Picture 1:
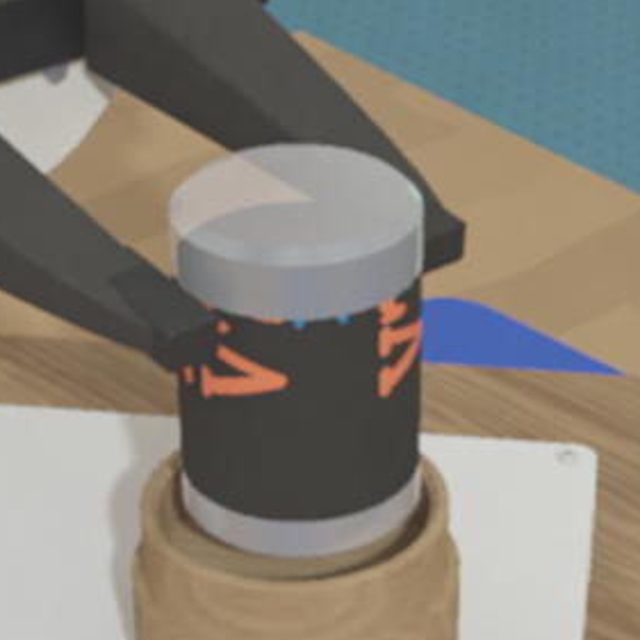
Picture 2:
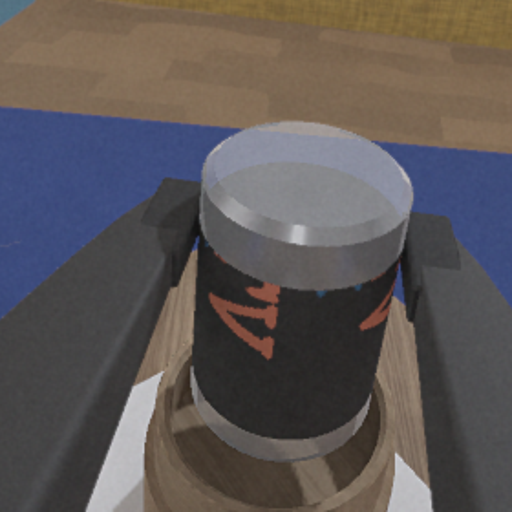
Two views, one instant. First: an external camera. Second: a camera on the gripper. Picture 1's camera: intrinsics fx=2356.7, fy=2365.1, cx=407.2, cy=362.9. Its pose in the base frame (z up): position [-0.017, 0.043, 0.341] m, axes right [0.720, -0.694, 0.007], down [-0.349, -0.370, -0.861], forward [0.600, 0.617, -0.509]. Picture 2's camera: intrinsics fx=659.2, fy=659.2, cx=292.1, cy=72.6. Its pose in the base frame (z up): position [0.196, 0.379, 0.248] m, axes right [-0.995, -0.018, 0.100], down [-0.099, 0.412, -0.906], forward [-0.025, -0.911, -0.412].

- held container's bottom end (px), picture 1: (301, 497)
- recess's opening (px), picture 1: (295, 497)
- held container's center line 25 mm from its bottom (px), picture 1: (299, 362)
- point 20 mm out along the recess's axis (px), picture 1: (292, 390)
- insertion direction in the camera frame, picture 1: [-0.01, 0.86, 0.51]
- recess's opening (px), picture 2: (276, 397)
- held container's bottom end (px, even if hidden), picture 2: (280, 383)
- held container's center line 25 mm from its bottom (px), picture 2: (292, 292)
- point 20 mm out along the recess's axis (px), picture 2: (285, 326)
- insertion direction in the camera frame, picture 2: [-0.10, 0.91, 0.41]
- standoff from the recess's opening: 1.4 mm
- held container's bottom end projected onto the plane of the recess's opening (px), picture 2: (279, 388)
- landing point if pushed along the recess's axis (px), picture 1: (302, 504)
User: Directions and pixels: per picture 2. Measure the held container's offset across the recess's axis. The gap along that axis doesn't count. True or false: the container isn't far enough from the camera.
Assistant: False
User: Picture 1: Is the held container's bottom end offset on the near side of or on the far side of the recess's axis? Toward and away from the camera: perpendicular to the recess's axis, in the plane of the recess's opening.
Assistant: near side
